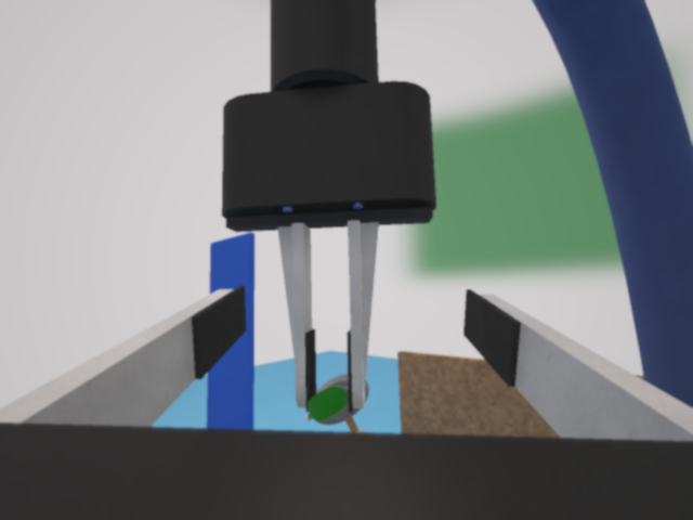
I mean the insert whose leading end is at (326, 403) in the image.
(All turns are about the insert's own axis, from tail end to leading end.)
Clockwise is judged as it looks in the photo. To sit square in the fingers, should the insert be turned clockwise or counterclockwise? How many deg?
clockwise, 29°
